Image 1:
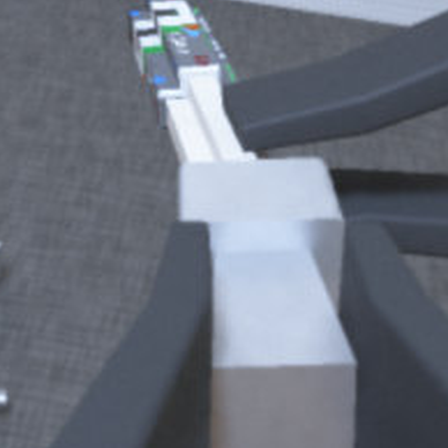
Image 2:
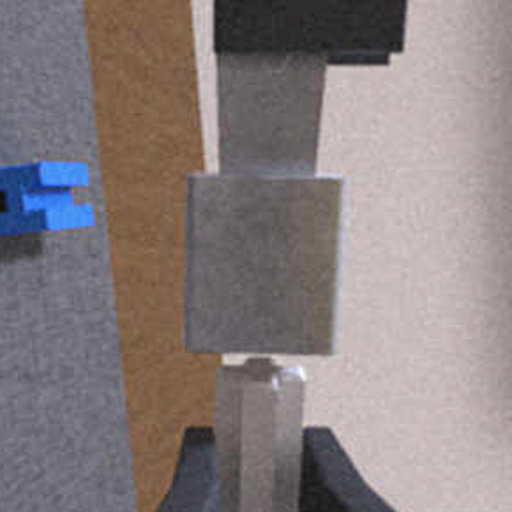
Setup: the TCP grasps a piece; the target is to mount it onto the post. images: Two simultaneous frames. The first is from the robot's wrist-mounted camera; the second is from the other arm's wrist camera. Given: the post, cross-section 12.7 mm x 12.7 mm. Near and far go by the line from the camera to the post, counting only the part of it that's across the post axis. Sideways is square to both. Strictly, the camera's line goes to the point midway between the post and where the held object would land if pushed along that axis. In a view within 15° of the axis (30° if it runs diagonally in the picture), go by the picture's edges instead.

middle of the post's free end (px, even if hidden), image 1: (247, 215)
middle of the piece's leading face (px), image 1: (252, 227)
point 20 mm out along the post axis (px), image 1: (272, 271)
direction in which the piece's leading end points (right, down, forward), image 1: [0.03, -0.41, 0.91]
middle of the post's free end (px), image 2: (260, 368)
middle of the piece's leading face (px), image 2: (260, 340)
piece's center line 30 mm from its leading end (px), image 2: (268, 116)
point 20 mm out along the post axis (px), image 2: (265, 228)
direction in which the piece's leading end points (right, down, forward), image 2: [-0.01, 0.96, 0.29]
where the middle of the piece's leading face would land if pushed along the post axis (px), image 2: (259, 368)
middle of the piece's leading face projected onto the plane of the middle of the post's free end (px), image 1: (247, 216)
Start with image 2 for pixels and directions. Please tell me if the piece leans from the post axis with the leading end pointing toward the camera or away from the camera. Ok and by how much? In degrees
toward, 6°
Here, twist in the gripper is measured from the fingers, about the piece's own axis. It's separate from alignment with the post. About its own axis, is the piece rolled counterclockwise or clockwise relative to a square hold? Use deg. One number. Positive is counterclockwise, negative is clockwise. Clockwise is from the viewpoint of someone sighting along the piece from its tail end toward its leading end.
3
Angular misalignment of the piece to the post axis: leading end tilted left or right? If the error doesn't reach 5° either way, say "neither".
neither
